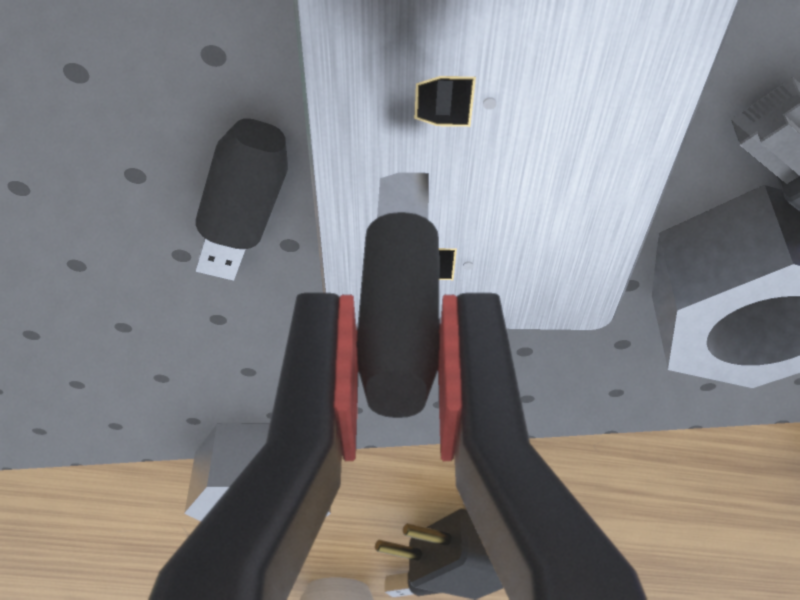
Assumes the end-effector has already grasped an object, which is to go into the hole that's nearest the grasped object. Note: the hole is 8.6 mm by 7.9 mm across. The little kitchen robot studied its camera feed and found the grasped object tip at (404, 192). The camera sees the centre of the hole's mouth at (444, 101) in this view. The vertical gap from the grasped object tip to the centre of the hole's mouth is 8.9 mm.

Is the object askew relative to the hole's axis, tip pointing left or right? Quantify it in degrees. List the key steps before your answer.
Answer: Tip at (404, 192)
30 mm back along its center line: (398, 342)
If it were straight, that would be at (402, 358)
The difference has a component of 3.5 px left
At about 7.78 px/mm, that's 3.5 / 7.78 = 0.4 mm
Its rear end leans asin(0.4 / 30) = 1° that way, so its tip points right
=> right, 1°
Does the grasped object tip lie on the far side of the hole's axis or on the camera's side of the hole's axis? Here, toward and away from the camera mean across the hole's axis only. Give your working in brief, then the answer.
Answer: Tip at (404, 192), hole at (444, 101)
Gap along the axis ≈ 8.9 mm
Pushed straight in, it lands at (404, 152)
Its miss has a component of 49.4 px away from the camera
Scale that way ≈ 5.02 px/mm
Offset = 49.4 / 5.02 = 9.8 mm
=> far side
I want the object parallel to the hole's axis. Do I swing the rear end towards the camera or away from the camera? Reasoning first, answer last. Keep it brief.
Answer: If it were straight, the object would be seen about 46° from end-on
It's seen about 39° from end-on
Its rear end leans 46 - 39 = 7° towards the camera, so its tip points away from the camera
=> away
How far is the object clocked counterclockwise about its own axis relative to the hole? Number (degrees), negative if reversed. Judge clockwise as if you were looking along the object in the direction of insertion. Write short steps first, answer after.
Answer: Across its tip, its midline runs from (380, 191) to (428, 192)
Matched to the hole, that would run from (380, 191) to (428, 193)
So it's rolled about 1° counterclockwise
=> 1
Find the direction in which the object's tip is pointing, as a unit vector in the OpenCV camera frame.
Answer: [0.03, -0.73, 0.68]
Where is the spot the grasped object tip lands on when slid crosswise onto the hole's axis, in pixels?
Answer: (445, 142)
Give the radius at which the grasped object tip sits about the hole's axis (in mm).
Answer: 11.6 mm
